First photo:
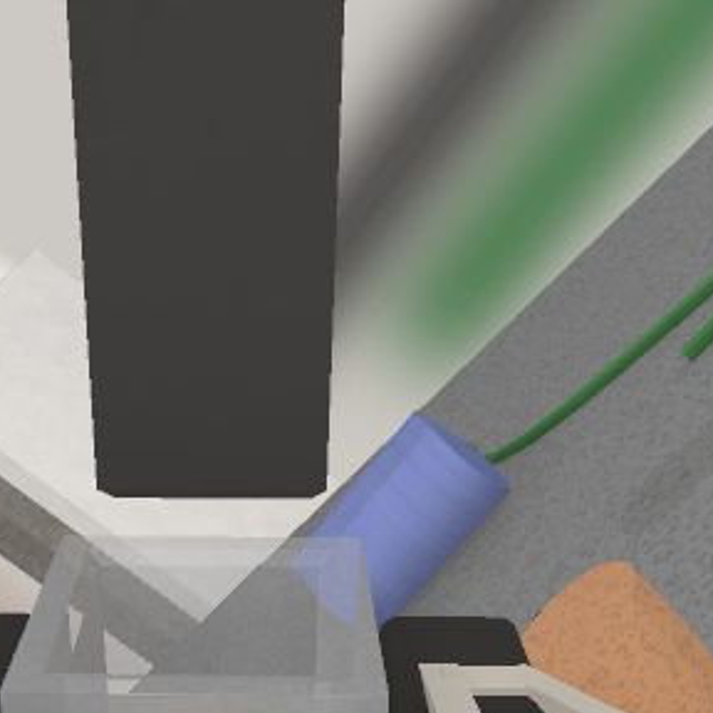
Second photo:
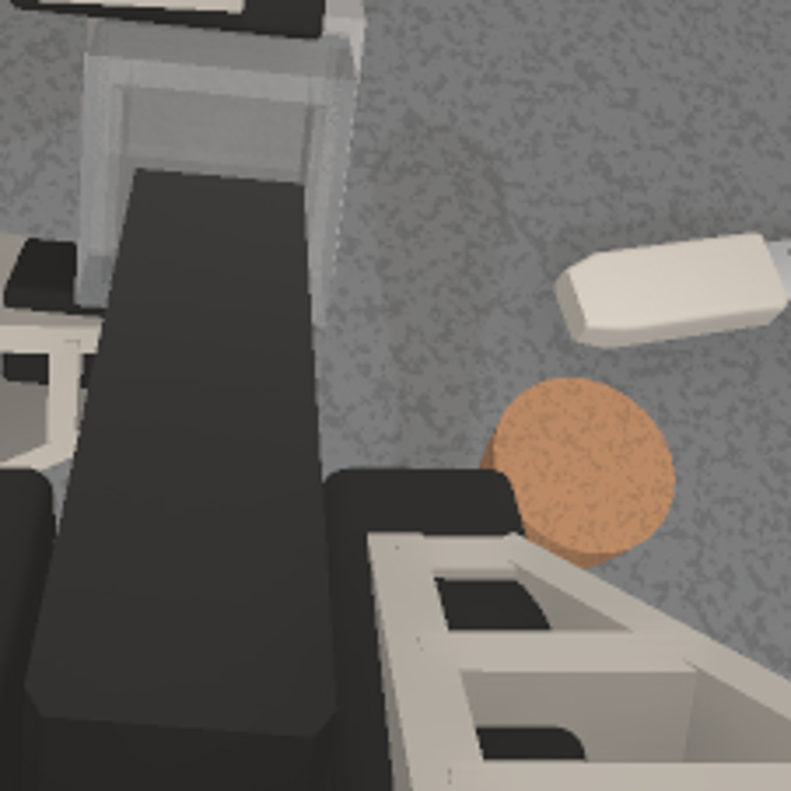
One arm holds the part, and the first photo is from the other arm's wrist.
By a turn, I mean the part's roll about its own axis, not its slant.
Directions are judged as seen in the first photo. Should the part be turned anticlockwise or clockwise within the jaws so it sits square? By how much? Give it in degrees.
anticlockwise, 5°
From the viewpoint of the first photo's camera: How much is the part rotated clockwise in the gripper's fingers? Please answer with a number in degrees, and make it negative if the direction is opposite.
5
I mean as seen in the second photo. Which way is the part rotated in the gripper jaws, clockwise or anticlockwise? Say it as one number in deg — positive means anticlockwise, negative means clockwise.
-5
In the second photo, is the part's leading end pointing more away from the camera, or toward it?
away
